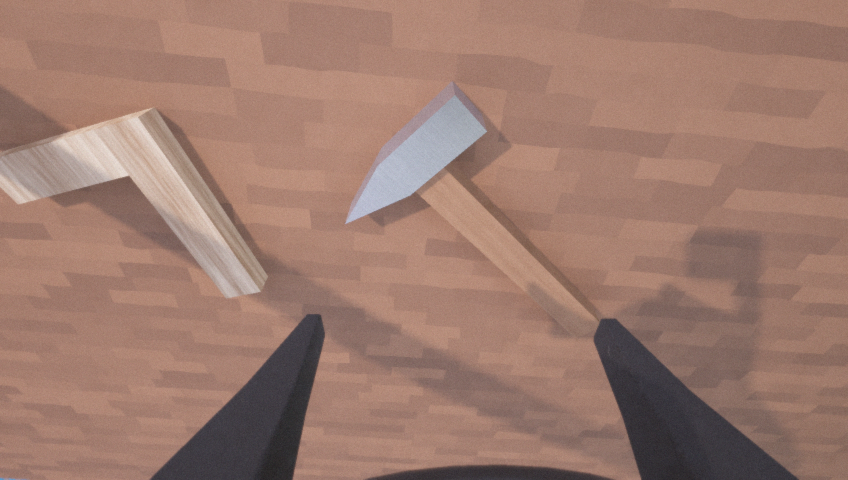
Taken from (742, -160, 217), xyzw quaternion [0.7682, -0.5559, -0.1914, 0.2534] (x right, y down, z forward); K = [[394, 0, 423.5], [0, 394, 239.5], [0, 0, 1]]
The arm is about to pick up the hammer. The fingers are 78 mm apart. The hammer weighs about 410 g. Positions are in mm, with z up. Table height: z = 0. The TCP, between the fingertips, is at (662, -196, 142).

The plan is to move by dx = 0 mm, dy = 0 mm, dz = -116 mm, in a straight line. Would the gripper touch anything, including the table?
No

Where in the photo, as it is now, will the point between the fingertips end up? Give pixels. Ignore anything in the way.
(446, 152)

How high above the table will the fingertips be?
26 mm

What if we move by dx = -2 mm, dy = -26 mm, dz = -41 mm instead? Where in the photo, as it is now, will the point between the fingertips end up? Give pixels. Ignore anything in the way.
(515, 260)

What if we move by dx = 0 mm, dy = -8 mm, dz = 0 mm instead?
(486, 332)
